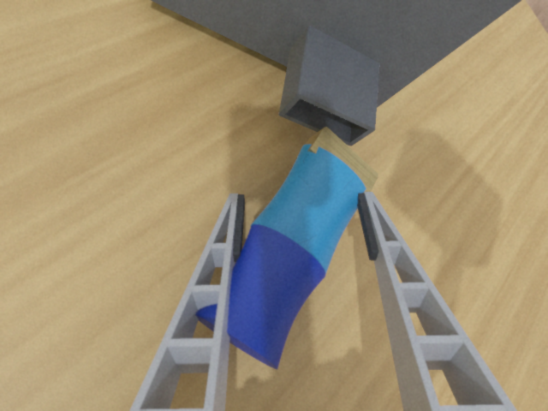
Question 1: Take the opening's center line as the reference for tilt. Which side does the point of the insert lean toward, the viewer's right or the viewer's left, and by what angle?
The viewer's right, 19.9°
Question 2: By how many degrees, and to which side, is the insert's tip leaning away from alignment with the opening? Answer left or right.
19.9 degrees, right
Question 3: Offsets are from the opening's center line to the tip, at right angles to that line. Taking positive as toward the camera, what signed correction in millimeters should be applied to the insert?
+11 mm
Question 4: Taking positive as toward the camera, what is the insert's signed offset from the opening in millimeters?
-11 mm
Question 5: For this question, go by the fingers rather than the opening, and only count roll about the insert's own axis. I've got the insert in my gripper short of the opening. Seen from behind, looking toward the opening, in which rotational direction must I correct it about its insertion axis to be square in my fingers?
Counter-clockwise
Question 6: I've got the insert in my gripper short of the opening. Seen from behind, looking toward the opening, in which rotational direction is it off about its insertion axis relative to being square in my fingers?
Clockwise
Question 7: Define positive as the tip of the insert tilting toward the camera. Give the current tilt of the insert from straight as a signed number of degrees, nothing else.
-8.8
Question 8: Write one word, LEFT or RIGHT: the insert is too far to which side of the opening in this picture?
RIGHT
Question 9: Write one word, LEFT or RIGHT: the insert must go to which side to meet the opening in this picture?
LEFT
